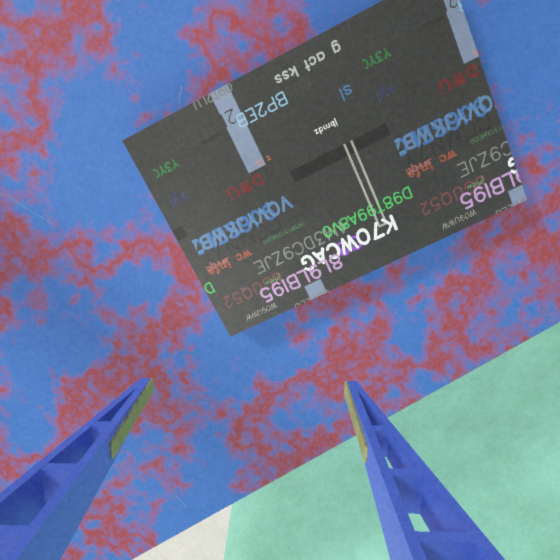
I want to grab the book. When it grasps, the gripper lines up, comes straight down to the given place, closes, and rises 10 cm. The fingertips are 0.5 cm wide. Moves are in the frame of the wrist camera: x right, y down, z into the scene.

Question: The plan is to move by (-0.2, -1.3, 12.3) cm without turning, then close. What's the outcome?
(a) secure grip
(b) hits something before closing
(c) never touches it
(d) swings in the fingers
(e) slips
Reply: e
